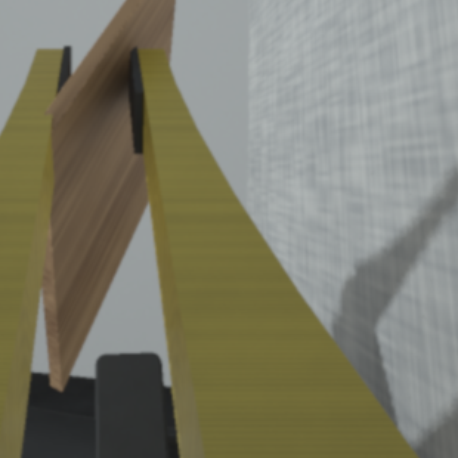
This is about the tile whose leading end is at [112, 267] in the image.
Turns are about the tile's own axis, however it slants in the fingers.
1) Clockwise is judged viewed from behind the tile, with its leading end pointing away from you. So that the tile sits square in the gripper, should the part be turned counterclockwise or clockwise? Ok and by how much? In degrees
26° counterclockwise

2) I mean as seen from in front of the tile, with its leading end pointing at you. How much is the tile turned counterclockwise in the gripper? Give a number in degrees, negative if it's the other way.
26

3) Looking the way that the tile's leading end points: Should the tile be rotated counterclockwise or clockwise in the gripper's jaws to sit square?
counterclockwise

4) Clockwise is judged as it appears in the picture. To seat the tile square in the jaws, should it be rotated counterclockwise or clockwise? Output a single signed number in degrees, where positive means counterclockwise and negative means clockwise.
26
